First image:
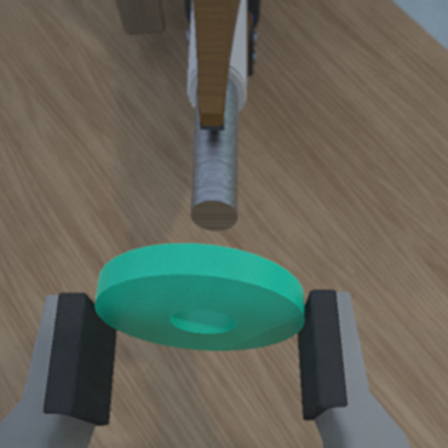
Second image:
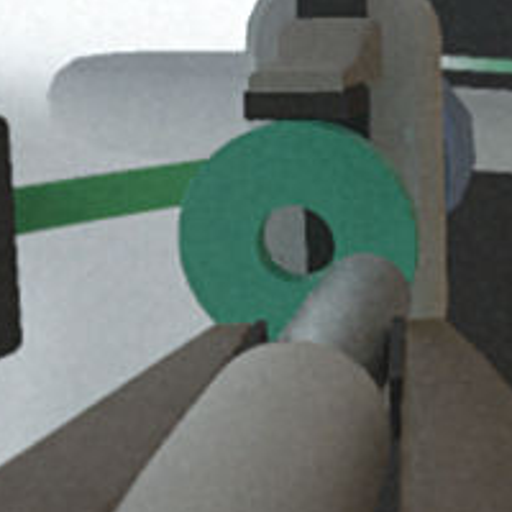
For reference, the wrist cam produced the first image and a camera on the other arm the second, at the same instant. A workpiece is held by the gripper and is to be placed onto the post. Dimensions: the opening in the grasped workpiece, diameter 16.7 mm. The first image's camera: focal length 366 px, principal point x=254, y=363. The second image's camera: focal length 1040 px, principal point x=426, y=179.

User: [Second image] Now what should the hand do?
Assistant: Shift the workpiece 20.3 mm right. Then slide it straight on.
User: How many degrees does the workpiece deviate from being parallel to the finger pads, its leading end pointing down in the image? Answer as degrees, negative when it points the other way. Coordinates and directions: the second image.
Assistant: 3
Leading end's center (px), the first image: x=204, y=298
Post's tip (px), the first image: x=214, y=216
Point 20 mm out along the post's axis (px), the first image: x=213, y=269
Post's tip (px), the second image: x=364, y=299
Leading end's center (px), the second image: x=295, y=244
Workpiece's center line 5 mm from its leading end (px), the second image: x=301, y=238
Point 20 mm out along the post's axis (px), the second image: x=379, y=269
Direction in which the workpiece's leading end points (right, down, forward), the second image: [-0.11, 0.19, -0.98]
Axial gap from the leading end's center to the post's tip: 40.2 mm
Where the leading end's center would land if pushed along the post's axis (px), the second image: x=246, y=298
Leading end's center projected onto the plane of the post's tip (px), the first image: x=208, y=170
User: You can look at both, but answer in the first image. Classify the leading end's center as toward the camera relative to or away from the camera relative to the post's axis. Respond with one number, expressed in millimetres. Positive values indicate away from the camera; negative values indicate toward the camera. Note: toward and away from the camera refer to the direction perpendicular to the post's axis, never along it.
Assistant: -20.2
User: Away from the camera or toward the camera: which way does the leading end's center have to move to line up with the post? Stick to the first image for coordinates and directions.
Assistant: Away
